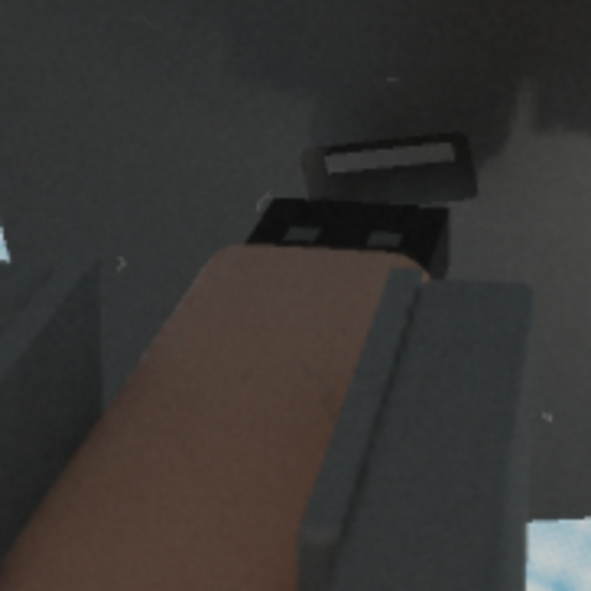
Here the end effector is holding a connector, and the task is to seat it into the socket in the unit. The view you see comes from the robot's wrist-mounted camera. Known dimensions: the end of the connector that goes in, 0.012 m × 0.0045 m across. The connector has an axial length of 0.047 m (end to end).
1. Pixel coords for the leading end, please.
(361, 231)
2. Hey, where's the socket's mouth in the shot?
(388, 173)
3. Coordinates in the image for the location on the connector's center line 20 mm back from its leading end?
(285, 384)
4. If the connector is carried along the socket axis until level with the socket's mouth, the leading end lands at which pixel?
(392, 190)
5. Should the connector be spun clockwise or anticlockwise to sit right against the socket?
anticlockwise
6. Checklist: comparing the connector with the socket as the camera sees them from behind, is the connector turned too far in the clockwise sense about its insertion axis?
Yes
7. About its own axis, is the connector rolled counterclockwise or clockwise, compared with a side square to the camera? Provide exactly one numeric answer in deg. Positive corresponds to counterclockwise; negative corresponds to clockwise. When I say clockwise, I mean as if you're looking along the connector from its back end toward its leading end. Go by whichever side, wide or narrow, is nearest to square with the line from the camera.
24
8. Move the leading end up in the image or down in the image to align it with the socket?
Up
